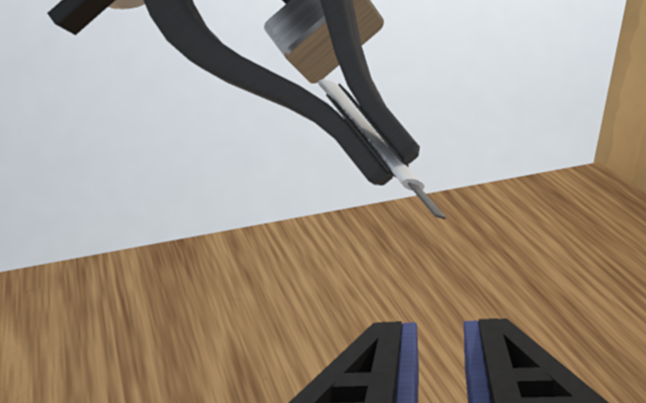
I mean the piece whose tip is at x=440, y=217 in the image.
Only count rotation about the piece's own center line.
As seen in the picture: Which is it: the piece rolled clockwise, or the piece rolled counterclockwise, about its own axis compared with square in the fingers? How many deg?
19 degrees counterclockwise
